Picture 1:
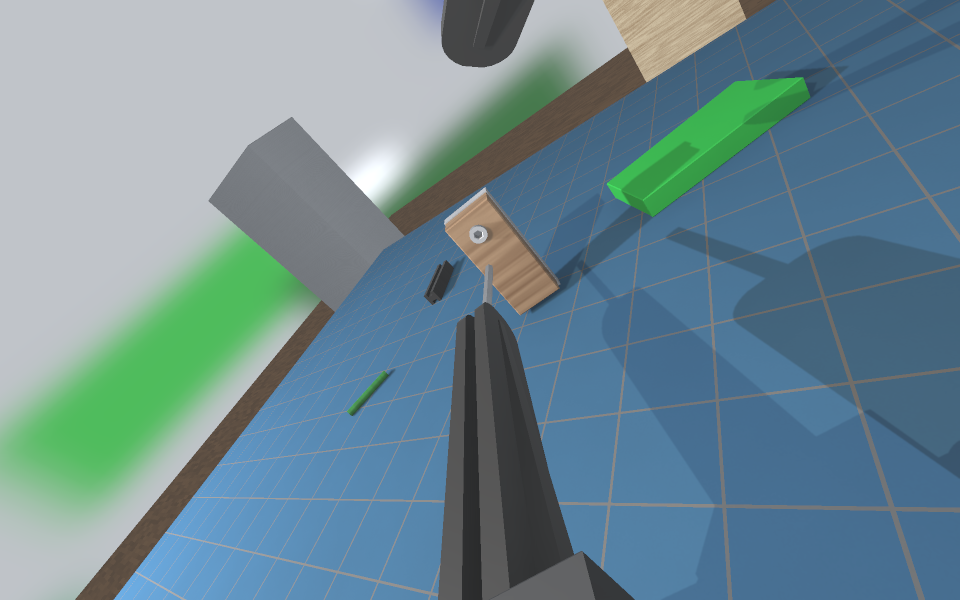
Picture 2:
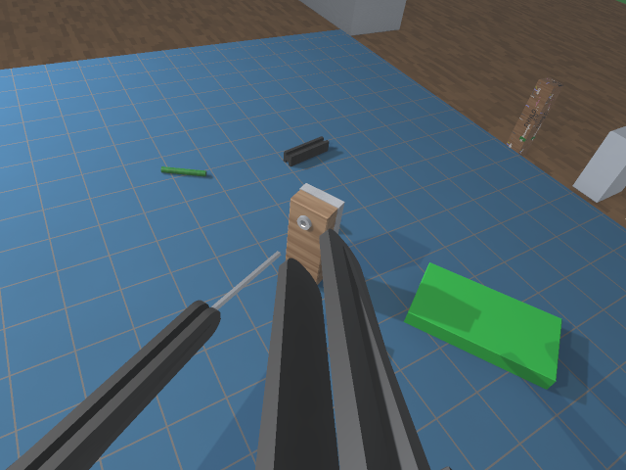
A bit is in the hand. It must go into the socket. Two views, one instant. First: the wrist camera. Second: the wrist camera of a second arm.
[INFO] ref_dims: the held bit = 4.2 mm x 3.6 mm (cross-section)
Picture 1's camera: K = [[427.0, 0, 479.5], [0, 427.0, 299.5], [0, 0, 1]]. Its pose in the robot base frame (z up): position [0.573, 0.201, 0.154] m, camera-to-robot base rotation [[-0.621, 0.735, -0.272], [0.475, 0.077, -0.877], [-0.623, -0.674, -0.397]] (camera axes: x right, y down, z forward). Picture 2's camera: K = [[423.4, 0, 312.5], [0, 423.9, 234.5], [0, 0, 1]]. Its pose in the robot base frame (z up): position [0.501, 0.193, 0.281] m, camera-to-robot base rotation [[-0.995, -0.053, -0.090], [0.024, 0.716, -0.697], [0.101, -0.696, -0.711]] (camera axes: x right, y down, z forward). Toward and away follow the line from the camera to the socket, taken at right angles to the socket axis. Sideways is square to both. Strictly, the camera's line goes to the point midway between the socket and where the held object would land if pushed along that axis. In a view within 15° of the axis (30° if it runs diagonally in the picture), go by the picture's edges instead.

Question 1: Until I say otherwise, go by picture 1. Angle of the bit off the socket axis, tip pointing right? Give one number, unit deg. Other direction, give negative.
4
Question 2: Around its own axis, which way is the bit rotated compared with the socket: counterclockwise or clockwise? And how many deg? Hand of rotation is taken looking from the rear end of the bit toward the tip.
Unclear from this view: somewhere between 24° clockwise and 9° counterclockwise. I'd look again from closer, or from another side.
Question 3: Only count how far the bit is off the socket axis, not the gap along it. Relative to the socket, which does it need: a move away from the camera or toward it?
toward
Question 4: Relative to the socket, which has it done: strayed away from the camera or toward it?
away
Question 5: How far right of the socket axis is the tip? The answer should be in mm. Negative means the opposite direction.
3.5
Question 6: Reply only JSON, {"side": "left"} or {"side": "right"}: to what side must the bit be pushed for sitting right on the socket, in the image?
{"side": "left"}
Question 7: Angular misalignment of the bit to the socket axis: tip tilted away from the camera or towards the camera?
Away
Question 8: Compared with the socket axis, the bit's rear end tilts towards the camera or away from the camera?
Towards
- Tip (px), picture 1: [489, 267]
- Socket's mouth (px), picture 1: [478, 235]
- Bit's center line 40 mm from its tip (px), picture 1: [487, 299]
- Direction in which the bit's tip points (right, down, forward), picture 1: [0.04, -0.40, 0.92]
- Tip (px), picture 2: [278, 253]
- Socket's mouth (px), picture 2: [303, 223]
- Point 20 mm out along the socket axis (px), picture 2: [285, 240]
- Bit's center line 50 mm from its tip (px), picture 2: [226, 298]
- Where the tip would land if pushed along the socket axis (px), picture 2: [299, 232]
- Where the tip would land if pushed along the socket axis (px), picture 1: [486, 250]
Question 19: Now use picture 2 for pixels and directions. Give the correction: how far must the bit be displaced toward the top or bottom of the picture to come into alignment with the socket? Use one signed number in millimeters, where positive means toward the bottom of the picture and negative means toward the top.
-2.6 mm
